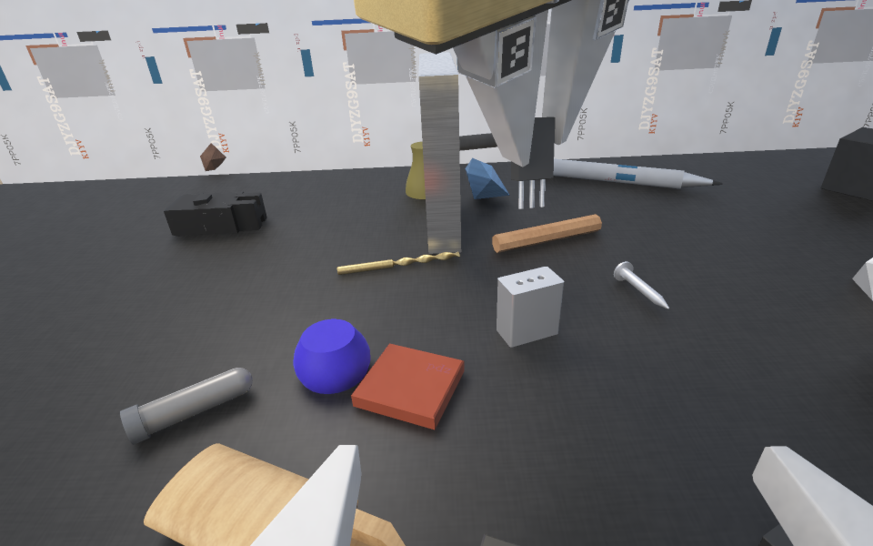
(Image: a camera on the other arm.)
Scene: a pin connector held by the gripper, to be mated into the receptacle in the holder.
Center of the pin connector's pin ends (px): (531, 207)
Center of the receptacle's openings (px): (530, 279)
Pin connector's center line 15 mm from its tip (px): (532, 170)
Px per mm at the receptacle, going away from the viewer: 1.2
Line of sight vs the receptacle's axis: 58°
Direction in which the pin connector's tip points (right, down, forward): [0.03, 0.96, 0.27]
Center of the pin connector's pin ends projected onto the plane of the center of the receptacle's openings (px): (527, 266)
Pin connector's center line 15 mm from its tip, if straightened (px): (533, 172)
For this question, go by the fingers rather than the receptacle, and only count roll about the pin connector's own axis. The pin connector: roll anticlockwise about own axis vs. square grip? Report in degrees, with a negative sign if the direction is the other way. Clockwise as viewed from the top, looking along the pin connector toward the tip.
-15
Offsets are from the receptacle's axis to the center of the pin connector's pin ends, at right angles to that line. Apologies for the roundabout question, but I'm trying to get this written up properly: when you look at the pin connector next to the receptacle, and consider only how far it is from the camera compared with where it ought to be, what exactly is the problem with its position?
It's too far from the camera
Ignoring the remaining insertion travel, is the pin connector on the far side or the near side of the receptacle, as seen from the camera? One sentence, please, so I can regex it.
It is on the far side.
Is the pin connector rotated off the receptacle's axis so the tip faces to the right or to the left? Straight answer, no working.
Right
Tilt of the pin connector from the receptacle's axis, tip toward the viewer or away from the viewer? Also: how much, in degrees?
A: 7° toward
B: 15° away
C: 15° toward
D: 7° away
C
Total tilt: 15°
